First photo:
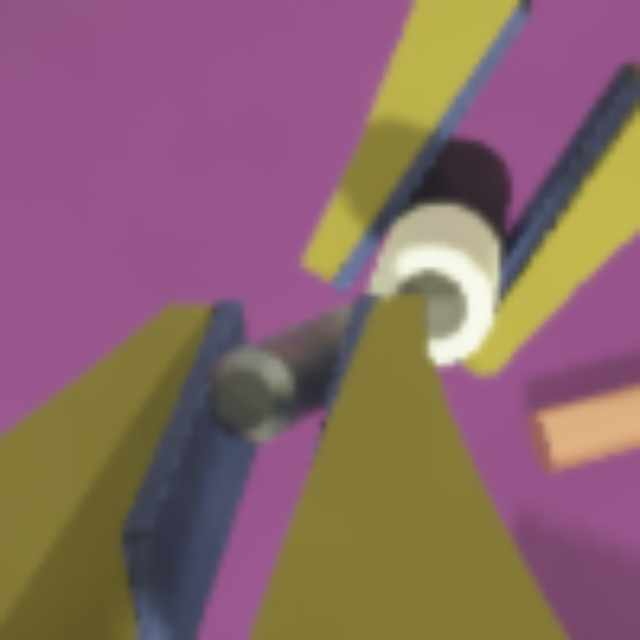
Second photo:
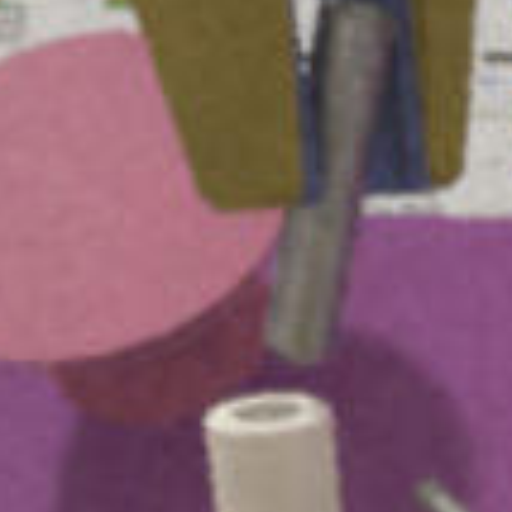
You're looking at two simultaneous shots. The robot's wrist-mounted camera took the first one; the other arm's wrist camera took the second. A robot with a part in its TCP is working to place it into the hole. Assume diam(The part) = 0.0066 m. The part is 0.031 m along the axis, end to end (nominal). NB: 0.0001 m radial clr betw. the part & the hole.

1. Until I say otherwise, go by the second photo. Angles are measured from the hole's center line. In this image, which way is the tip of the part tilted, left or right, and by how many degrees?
Left, 14.2 degrees
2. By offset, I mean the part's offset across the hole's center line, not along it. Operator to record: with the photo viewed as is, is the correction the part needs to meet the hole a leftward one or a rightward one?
Leftward
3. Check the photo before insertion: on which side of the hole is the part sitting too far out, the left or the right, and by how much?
The right, 3.2 mm
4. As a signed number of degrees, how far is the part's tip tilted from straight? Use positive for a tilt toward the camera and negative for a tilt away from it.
-5.0°
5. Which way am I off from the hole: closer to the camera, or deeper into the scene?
Deeper into the scene.
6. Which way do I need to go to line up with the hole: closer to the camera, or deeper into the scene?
Closer to the camera.
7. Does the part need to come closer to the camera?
Yes.
